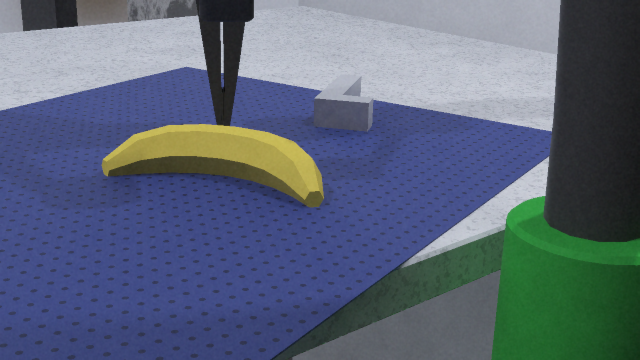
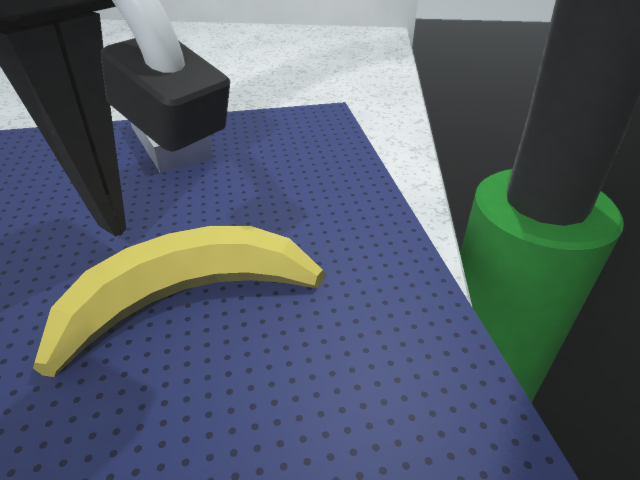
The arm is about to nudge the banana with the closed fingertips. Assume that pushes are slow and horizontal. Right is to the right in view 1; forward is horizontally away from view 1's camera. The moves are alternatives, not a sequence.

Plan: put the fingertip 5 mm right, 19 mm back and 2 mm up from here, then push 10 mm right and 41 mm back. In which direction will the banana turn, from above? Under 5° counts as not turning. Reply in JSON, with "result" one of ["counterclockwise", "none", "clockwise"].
{"result": "clockwise"}

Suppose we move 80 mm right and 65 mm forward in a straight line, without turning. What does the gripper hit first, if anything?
The L-shaped steel piece

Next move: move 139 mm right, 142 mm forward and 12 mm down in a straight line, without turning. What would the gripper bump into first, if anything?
The L-shaped steel piece

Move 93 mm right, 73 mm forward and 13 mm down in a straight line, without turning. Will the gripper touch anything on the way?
Yes.
